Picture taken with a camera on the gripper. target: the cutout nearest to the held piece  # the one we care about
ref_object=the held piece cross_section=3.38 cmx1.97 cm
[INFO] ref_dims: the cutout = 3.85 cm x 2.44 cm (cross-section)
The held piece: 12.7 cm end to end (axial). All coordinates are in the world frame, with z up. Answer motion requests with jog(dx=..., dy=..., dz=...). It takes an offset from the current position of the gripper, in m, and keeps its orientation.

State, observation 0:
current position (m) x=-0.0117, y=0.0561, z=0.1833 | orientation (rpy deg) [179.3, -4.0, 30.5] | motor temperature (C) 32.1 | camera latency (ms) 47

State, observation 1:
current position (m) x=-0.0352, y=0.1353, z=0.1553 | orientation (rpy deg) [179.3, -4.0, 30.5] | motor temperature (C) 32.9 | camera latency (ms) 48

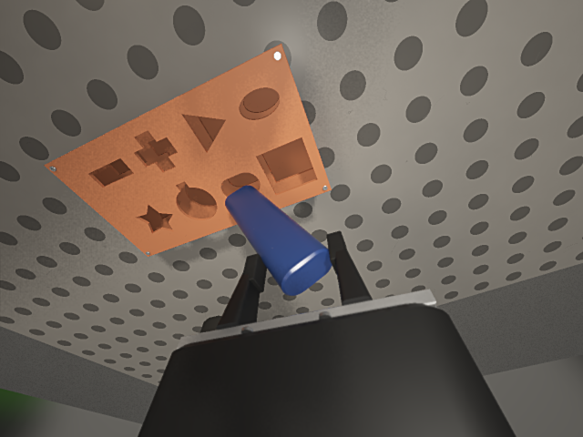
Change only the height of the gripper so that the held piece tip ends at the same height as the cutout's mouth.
jog(dx=0.0000, dy=0.0000, dz=-0.0083)
